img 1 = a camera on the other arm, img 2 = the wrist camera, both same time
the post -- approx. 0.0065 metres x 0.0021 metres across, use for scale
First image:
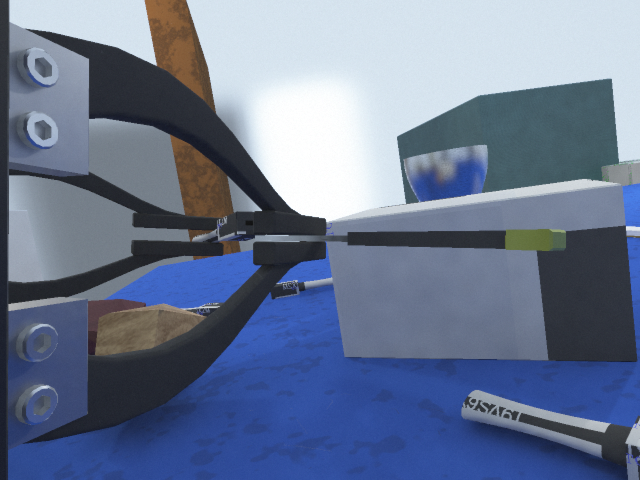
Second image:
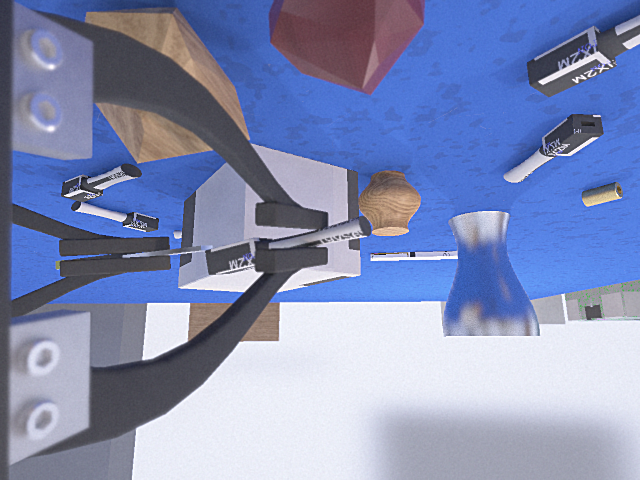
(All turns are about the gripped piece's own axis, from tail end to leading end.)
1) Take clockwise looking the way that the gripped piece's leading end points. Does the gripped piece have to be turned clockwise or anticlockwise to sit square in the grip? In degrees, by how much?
1.8° anticlockwise

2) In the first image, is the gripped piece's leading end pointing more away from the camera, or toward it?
Toward
